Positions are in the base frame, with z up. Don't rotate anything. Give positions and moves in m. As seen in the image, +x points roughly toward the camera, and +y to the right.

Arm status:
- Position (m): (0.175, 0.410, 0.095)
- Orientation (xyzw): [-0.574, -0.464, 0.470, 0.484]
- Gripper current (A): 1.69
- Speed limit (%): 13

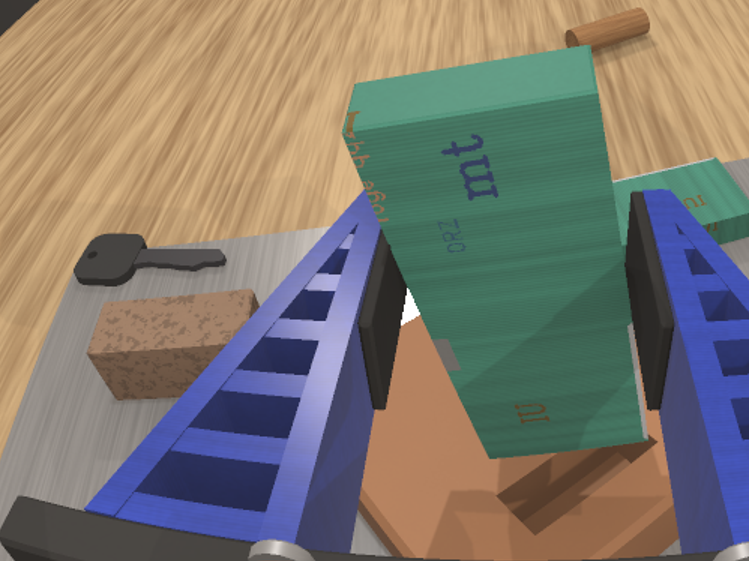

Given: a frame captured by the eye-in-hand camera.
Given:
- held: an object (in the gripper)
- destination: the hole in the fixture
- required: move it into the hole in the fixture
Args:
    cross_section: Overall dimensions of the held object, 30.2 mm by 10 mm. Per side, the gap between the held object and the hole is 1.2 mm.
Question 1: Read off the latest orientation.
[-0.574, -0.464, 0.470, 0.484]

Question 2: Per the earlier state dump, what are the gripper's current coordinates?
(0.175, 0.410, 0.095)

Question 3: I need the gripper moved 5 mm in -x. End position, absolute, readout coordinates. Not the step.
(0.170, 0.410, 0.095)
